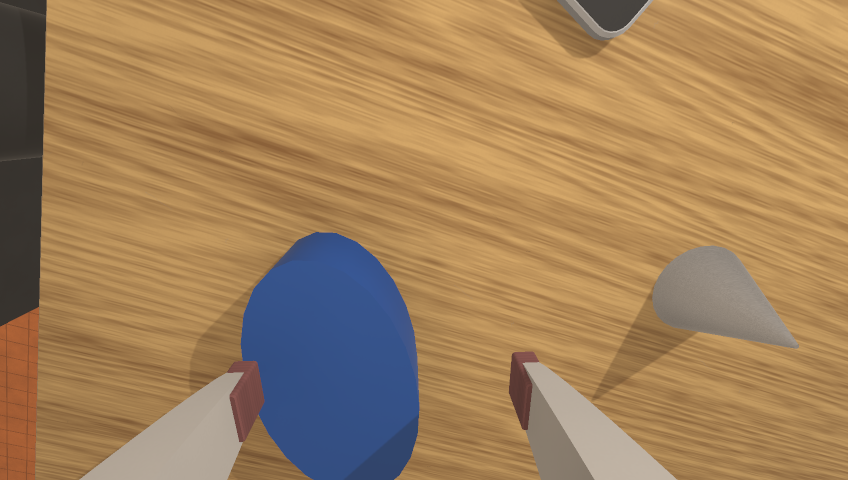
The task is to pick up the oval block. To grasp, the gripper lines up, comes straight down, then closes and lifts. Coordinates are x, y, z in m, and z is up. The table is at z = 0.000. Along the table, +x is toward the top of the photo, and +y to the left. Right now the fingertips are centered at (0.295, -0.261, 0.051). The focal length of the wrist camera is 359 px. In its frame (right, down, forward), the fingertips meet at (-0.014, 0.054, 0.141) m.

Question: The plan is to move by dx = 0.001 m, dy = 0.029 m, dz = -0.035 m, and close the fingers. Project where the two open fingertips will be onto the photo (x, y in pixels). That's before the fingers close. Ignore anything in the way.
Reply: (226, 331) and (430, 325)

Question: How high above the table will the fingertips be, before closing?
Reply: 0.016 m

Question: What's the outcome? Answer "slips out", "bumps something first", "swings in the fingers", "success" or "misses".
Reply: success
